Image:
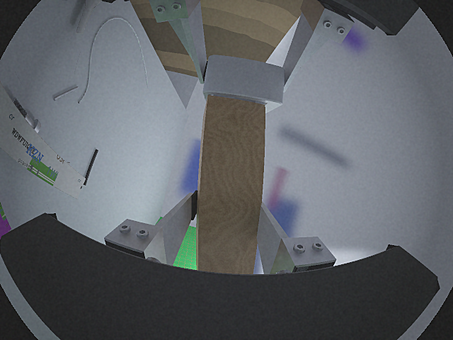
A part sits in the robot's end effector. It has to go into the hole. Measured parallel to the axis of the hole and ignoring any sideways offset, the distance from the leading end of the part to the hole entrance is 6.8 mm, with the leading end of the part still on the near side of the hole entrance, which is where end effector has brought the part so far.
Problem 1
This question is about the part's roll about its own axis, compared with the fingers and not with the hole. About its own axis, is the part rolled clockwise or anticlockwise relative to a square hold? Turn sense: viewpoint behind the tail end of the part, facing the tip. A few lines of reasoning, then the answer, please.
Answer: Across its tip, its midline runs from [205, 107] to [254, 114]
Square in the fingers, that would run from [205, 109] to [256, 112]
So it's rolled about 12° clockwise
=> Clockwise
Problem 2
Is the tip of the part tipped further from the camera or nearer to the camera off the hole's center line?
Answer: Further
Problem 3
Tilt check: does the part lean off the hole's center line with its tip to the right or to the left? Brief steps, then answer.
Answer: Tip at [230, 110]
50 mm back along its center line: [226, 173]
If it were straight, that would be at [223, 171]
The difference has a component of 3.8 px to the right
At about 1.28 px/mm, that's 3.8 / 1.28 = 3.0 mm
Its tail end leans asin(3.0 / 50) = 3° that way, so its tip points to the left
=> Left
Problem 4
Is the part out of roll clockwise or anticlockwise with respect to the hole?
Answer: Clockwise
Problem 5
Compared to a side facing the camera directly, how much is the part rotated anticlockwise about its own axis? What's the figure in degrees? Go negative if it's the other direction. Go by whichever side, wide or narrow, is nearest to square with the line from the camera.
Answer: -12
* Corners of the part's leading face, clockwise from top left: [207, 95], [265, 104], [246, 121], [203, 116]
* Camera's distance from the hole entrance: 13.5 cm
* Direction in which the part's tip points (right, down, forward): [0.06, -1.00, 0.02]
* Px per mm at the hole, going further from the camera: 0.3
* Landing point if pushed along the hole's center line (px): [231, 102]
